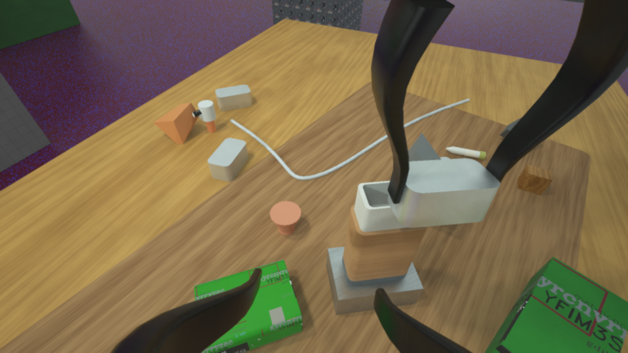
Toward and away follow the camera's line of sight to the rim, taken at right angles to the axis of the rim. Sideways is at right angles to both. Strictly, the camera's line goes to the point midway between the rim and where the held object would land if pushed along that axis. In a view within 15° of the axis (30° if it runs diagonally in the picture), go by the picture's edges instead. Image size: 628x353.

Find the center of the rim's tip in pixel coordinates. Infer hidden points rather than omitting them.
(396, 192)
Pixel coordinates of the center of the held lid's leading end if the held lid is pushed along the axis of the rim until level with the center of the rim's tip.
(432, 210)
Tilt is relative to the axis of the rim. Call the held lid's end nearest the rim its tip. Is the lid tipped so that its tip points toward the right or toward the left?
Its tip points toward the right.
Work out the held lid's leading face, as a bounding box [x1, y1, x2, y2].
[384, 190, 488, 229]
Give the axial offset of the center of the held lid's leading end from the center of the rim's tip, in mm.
2.6 mm
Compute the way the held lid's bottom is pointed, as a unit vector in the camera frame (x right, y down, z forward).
[-0.03, 0.81, 0.58]
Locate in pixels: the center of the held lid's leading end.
(434, 208)
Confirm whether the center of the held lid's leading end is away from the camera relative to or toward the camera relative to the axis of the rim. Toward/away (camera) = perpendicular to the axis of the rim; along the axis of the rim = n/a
Toward
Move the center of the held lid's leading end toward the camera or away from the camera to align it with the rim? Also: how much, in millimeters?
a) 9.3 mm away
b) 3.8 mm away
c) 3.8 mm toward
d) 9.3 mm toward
b
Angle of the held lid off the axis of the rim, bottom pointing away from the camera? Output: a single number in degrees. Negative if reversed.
-7
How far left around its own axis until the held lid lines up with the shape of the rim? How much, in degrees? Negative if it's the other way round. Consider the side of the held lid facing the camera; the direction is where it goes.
0
